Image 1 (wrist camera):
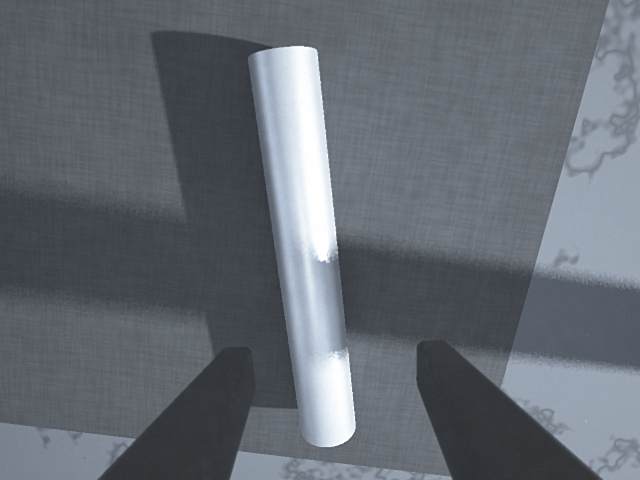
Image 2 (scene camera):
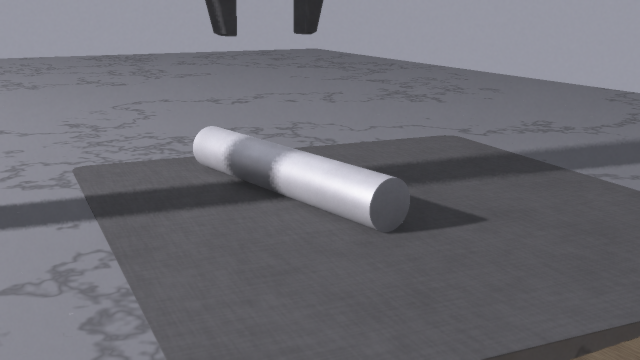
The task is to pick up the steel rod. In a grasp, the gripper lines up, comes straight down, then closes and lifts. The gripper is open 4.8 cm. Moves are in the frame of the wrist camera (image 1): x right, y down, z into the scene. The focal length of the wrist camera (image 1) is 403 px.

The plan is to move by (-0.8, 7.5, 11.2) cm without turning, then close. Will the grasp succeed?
No.

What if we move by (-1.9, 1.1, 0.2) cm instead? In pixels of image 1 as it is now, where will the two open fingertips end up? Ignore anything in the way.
(191, 403) and (350, 398)
